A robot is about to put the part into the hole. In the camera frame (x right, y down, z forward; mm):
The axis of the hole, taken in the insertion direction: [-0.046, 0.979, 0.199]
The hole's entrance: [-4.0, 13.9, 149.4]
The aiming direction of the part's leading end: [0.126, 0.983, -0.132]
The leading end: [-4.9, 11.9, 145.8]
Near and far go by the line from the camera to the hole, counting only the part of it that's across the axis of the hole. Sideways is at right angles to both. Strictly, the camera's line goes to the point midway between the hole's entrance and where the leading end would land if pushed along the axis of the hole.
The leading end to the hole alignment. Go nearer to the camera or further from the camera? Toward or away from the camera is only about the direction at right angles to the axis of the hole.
further
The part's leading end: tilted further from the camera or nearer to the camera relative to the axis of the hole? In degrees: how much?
nearer, 19 degrees
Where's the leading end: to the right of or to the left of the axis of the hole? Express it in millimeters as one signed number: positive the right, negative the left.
-1
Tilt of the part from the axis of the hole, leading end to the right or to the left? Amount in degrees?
right, 9 degrees
